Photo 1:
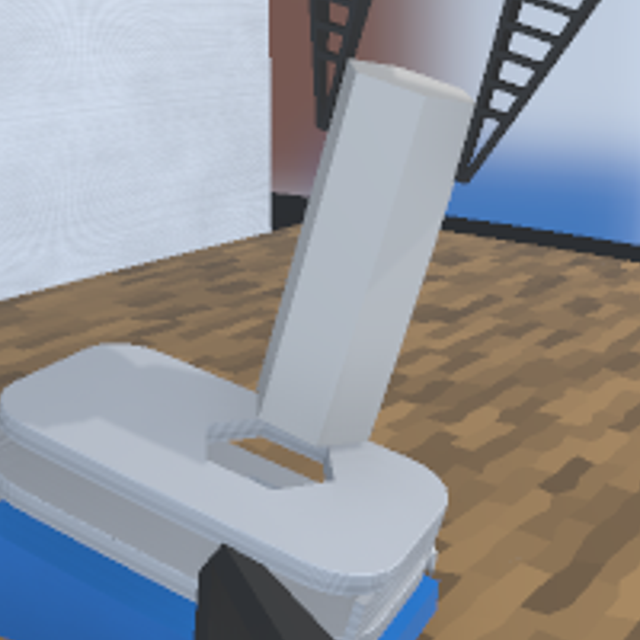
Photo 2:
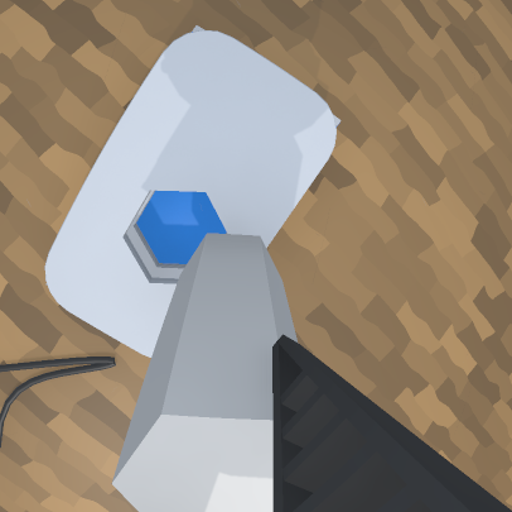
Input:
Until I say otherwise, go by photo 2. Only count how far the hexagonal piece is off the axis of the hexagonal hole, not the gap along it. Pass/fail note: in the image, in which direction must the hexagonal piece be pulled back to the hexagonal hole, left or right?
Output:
Left

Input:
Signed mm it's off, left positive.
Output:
-24.5 mm

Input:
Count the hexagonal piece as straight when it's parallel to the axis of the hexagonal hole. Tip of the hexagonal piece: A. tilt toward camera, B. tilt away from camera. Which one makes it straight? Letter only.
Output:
B

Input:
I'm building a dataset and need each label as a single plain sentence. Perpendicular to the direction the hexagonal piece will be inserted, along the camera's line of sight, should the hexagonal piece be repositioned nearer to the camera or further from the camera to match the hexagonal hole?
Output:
It should be repositioned nearer to the camera.
